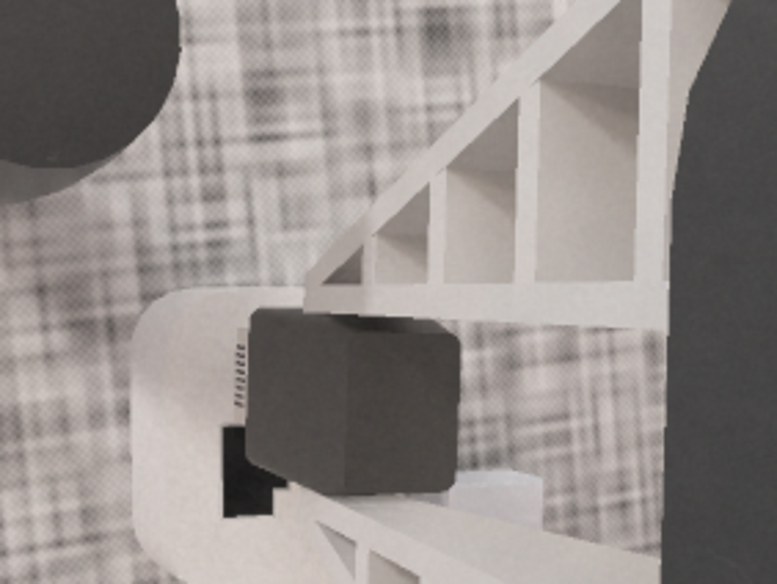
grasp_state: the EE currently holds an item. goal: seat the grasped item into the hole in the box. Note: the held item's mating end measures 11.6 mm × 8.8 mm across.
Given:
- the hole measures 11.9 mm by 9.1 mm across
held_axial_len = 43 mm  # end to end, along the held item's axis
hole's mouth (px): (247, 470)
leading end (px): (259, 374)
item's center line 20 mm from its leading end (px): (317, 390)
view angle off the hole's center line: 20.9°
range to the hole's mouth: 19.0 cm
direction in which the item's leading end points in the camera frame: [-0.34, -0.07, 0.94]
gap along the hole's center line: 6 mm
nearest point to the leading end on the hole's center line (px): (264, 477)
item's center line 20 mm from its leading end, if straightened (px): (320, 386)
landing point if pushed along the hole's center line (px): (242, 371)
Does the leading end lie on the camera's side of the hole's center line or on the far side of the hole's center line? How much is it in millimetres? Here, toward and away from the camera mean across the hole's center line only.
4 mm to the camera's side
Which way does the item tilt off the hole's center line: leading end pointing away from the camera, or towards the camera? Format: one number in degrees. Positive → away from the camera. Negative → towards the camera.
0.5
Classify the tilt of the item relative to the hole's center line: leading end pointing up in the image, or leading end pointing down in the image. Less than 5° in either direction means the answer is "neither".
neither
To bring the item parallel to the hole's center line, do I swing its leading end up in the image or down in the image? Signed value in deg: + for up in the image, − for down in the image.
-1.5
